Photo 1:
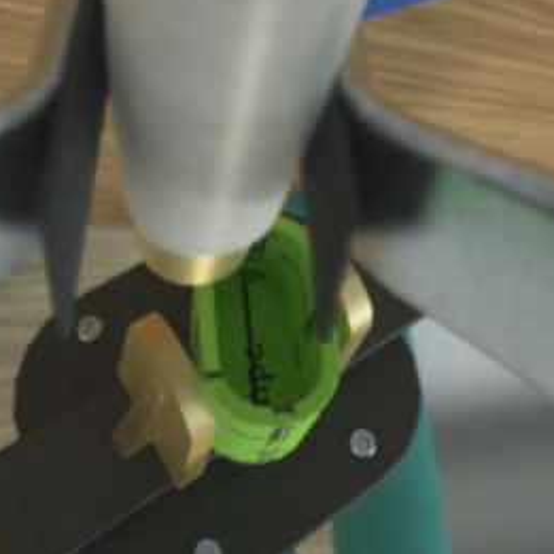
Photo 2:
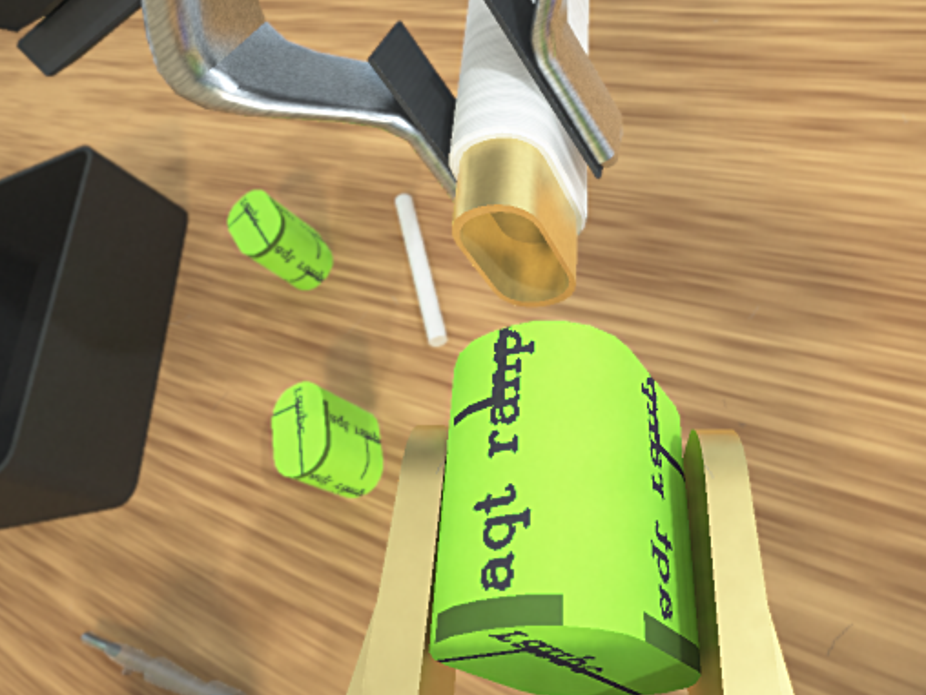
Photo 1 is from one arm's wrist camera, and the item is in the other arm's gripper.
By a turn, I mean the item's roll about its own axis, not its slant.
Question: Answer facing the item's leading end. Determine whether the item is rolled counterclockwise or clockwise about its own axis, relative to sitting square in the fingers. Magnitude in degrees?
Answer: clockwise, 27°
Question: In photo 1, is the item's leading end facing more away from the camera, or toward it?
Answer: toward
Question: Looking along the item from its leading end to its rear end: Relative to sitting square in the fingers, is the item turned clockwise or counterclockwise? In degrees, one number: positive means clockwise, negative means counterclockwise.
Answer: 27
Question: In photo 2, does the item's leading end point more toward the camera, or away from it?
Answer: away
